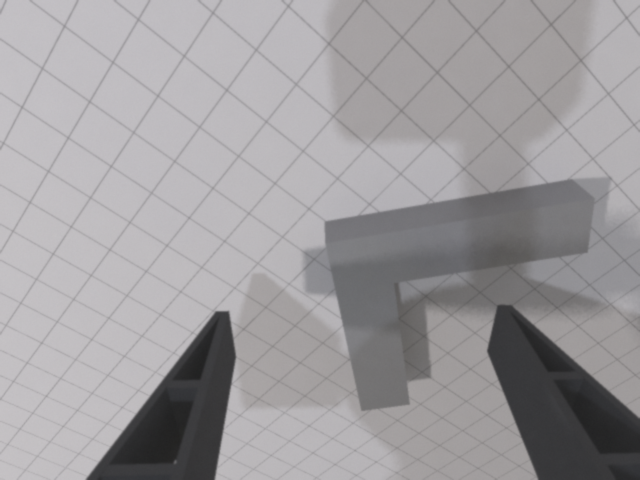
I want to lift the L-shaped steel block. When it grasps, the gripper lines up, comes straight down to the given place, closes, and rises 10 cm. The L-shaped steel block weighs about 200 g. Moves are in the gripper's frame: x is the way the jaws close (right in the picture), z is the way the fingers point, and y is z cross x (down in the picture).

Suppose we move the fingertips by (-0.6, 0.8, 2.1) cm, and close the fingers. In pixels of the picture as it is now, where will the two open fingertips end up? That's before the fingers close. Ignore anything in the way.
(227, 307) and (446, 302)

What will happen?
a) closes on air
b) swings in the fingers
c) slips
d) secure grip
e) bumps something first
d
